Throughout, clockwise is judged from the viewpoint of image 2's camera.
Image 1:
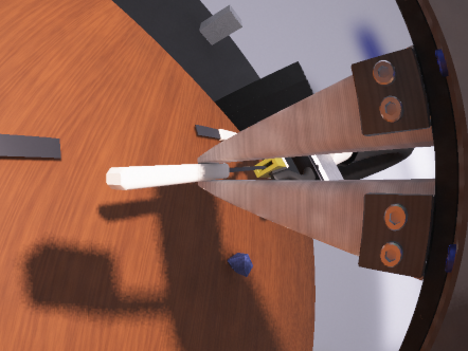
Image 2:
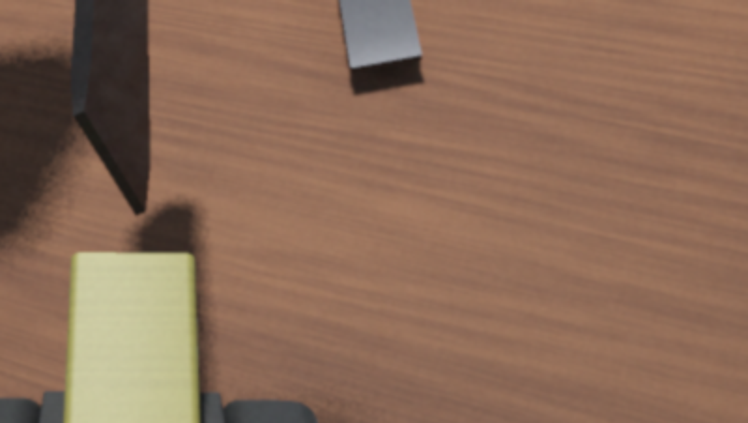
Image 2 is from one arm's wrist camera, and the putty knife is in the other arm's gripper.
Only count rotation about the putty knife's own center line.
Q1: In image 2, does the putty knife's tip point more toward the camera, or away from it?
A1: Toward
